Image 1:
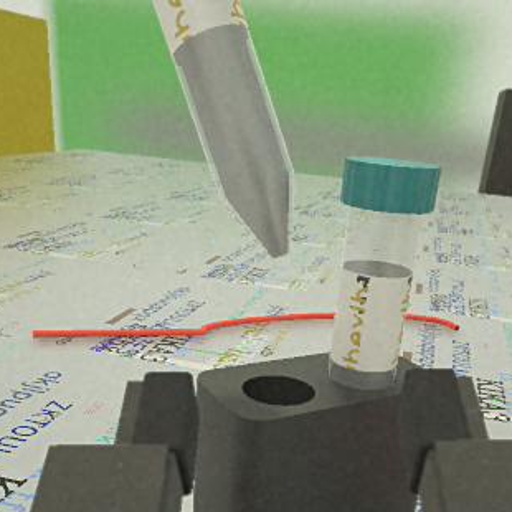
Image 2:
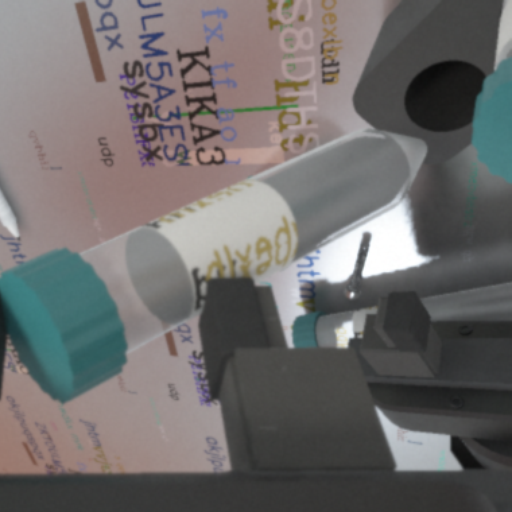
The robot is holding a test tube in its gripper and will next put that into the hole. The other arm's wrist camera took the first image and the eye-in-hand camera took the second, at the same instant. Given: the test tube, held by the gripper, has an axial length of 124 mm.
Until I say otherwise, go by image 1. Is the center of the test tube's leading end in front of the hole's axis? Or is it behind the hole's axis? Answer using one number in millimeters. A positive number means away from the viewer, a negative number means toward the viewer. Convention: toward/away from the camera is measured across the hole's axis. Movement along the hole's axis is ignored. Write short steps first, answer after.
Image 1: leading end at [281, 258], hole at [278, 389]
Image 2: leading end at [417, 148], hole at [445, 97]
Let g be the gap along the axis, d the offset away from image 1's camera, and s the offset to the right in image 1
s ≈ -2.7 mm
In image 1 it looks 38.8 mm out along the axis: 0.92 g + 0.4 d = 38.8
In image 2 it looks 13.4 mm out along the axis: 0.42 g - 0.86 d - 0.29 s = 13.4
Solving: g = 40.0 mm, d = 4.9 mm
=> 4.9
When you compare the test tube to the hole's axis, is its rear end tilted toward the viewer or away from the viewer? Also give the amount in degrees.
16° away
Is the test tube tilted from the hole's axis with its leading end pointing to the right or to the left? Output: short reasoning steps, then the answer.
Leading end at [281, 258]
50 mm back along its center line: [224, 87]
If it were straight, that would be at [297, 67]
The difference has a component of 74.2 px to the left
At about 3.66 px/mm, that's 74.2 / 3.66 = 20.3 mm
Its rear end leans asin(20.3 / 50) = 24° that way, so its leading end points to the right
=> Right
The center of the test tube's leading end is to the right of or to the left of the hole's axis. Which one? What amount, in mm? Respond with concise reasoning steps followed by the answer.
Leading end at [281, 258], hole at [278, 389]
Gap along the axis ≈ 40.2 mm
Pushed straight in, it lands at [270, 382]
Its miss has a component of 8.5 px to the left
Scale that way ≈ 3.12 px/mm
Offset = 8.5 / 3.12 = 2.7 mm
=> 2.7 mm left
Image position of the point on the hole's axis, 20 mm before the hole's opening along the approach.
[284, 329]
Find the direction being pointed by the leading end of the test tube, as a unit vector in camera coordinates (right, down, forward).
[0.32, 0.93, 0.16]
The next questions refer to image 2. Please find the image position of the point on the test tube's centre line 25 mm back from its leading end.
[358, 178]
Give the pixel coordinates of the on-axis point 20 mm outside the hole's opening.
[439, 127]
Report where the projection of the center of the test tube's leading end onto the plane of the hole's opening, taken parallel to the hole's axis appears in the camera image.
[433, 85]
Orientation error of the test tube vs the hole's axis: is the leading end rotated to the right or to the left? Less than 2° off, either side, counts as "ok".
Right
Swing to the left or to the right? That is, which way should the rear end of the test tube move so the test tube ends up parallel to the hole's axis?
Right
